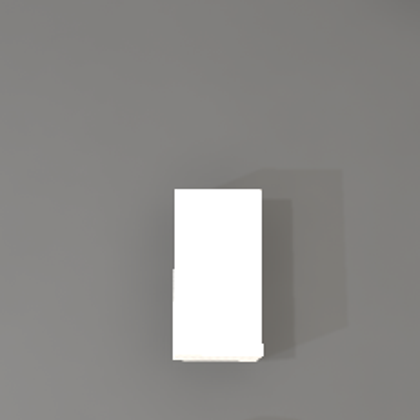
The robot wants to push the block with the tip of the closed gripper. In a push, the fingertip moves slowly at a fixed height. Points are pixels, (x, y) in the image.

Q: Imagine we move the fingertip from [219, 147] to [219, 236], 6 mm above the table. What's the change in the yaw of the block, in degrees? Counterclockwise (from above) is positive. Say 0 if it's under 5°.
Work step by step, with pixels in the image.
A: In the image, it goes mostly down.
The center of mass is at [216, 276].
The push's line passes through the center of mass.
Pushing down, through the center of mass, slides it with almost no turn.
Answer: 0
